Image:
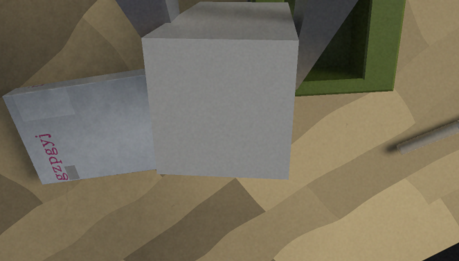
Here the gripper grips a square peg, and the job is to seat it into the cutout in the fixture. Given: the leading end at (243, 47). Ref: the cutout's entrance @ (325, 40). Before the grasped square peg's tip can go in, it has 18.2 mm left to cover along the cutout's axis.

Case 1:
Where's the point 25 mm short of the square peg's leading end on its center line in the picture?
(239, 59)

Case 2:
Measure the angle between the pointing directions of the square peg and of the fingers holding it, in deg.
56°

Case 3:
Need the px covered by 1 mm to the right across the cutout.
1.9

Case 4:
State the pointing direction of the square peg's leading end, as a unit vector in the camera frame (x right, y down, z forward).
[0.09, -0.48, 0.87]

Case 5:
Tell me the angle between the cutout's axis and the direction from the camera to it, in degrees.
16°

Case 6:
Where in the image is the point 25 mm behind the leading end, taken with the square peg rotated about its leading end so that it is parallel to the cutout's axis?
(244, 59)

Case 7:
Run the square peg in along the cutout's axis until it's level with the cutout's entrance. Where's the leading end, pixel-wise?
(242, 40)

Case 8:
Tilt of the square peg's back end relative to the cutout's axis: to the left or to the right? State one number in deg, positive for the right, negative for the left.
-5

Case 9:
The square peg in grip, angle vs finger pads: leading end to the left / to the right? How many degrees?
right, 5°

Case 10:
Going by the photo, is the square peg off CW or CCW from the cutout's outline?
It's off 3° CW.

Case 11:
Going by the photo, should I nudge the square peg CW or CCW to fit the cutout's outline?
Nudge it 3° CCW.

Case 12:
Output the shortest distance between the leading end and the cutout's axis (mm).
44.0 mm
